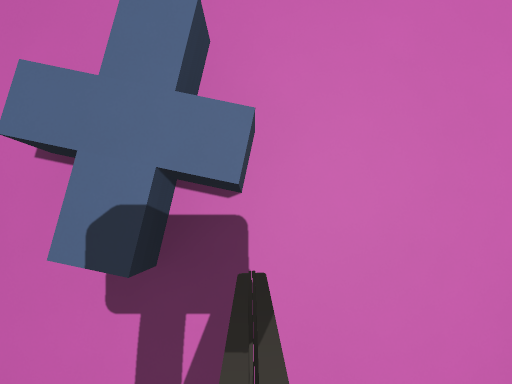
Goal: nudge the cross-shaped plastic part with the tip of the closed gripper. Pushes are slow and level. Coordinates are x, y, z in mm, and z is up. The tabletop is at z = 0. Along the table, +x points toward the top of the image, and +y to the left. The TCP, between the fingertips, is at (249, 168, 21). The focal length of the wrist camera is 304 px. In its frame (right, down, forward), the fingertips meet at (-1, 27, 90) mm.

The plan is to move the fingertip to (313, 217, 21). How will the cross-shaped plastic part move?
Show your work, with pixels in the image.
The push goes from (252, 282) to (96, 75).
In the image, it goes mostly up.
The center of mass is at (142, 132). Projected to the push's height, it's at (132, 124).
The push's line passes through the center of mass.
Pushing up, through the center of mass, slides it with almost no turn.
Answer: It slides along with almost no turn.
